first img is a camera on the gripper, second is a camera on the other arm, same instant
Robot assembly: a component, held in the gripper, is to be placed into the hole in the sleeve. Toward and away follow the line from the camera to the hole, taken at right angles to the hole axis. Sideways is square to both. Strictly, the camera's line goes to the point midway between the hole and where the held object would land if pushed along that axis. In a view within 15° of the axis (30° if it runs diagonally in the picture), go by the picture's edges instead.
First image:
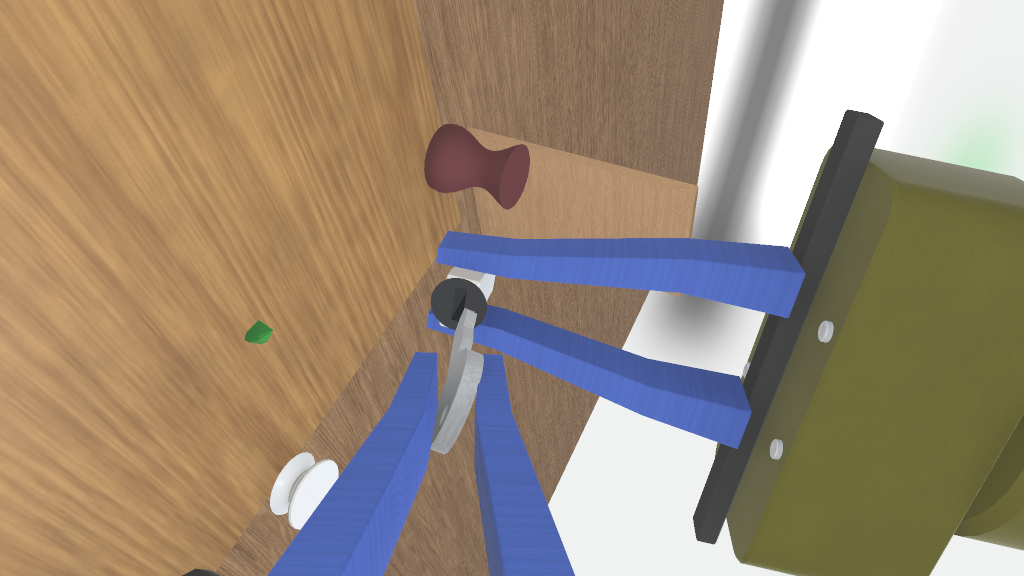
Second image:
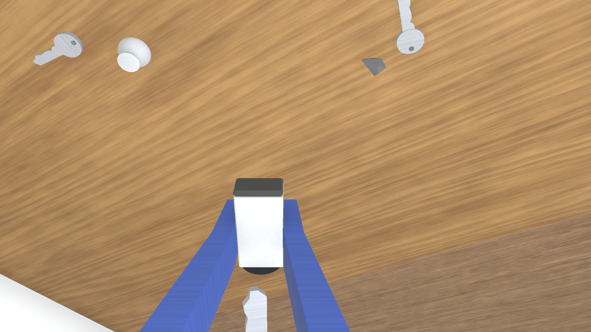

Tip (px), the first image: (467, 314)
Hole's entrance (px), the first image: (458, 304)
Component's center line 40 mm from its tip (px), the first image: (453, 409)
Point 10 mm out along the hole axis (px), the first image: (448, 321)
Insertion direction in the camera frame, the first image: [0.19, -0.39, 0.90]
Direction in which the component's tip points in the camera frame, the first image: [0.02, -0.41, 0.91]
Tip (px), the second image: (253, 288)
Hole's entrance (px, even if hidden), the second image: (261, 259)
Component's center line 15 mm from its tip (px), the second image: (254, 324)
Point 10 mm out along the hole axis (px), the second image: (262, 280)
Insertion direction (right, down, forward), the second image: [0.00, -0.87, -0.49]
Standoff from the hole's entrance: 9.6 mm
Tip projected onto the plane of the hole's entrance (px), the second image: (252, 267)
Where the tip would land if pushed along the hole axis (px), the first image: (476, 298)

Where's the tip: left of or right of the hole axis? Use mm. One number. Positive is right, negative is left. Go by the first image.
3.0

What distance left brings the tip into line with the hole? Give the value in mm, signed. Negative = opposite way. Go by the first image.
3.0

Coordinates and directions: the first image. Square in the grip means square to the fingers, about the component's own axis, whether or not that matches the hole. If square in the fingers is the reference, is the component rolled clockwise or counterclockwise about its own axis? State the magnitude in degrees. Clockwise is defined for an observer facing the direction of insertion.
Clockwise, 23°

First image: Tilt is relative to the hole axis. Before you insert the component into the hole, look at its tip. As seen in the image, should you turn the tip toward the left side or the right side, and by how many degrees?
The right side, 9 degrees

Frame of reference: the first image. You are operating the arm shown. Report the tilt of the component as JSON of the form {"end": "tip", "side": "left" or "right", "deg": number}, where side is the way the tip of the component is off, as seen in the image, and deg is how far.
{"end": "tip", "side": "left", "deg": 9}

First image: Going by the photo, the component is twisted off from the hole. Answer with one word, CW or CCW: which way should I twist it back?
CCW

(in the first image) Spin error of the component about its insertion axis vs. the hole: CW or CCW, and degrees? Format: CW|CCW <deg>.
CW 14

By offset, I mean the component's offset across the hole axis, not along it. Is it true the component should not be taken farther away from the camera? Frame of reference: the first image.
No

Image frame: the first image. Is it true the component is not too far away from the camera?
Yes

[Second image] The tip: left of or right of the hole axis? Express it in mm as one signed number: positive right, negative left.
-3.4

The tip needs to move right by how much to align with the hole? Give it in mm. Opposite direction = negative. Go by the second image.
3.4
